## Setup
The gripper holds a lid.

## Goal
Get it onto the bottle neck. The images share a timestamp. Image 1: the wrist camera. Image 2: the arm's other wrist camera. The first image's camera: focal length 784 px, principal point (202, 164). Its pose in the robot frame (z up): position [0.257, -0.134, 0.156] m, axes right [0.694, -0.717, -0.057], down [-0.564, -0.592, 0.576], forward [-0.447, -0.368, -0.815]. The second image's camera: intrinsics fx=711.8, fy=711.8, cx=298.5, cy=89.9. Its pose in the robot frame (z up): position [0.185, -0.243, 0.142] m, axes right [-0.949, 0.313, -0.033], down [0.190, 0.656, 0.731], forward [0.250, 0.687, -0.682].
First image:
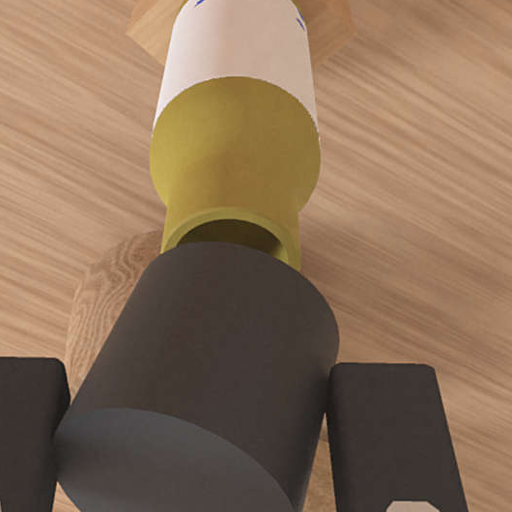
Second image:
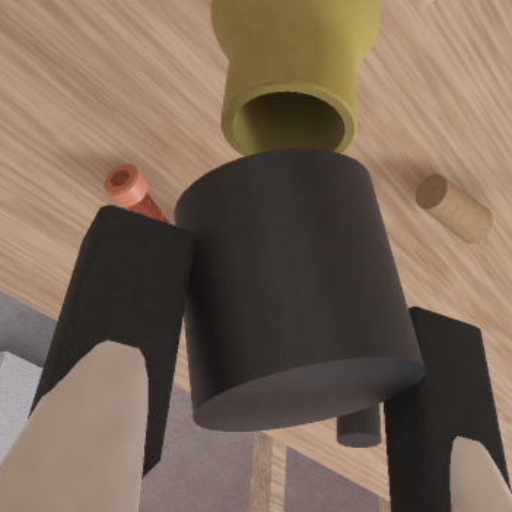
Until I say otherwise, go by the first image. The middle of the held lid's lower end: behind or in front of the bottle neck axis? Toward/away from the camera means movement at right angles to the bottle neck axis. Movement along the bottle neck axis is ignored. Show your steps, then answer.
The first image: leading end at (235, 321), bottle neck at (230, 263)
The second image: leading end at (274, 201), bottle neck at (288, 129)
Let g be the gap along the axis, d the offset away from the first image's camera, and s the offset to the right in the first image
s ≈ 0.8 mm
In the first image it looks 6.3 mm out along the axis: 0.68 g + 0.74 d = 6.3
In the second image it looks 8.4 mm out along the axis: 0.77 g - 0.58 d - 0.27 s = 8.4
Solving: g = 10.4 mm, d = -1.0 mm
So: In front
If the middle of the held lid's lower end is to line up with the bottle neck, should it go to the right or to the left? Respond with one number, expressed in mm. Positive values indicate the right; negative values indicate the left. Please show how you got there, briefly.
Leading end at (235, 321), bottle neck at (230, 263)
Gap along the axis ≈ 10.5 mm
Pushed straight on, it lands at (237, 257)
Its miss has a component of 6.9 px to the right
Scale that way ≈ 8.22 px/mm
Offset = 6.9 / 8.22 = 0.8 mm
So: -0.8
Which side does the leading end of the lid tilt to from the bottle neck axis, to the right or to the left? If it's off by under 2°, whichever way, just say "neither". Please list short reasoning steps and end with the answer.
Leading end at (235, 321)
20 mm back along its center line: (176, 478)
If it were straight, that would be at (230, 486)
The difference has a component of 54.4 px to the left
At about 11.1 px/mm, that's 54.4 / 11.1 = 4.9 mm
Its tail end leans asin(4.9 / 20) = 14° that way, so its leading end points to the right
So: Right
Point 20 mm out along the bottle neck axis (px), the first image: (224, 397)
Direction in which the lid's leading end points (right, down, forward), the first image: [0.30, -0.55, 0.78]
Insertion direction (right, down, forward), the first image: [0.06, -0.58, 0.82]
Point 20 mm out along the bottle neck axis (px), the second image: (280, 273)
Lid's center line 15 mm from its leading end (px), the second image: (298, 328)
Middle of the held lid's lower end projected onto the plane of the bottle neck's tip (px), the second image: (279, 132)
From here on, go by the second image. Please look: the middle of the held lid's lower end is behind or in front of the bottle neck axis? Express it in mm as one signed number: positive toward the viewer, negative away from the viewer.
-0.6
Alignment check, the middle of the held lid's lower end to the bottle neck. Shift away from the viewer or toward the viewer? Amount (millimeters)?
0.6 mm toward
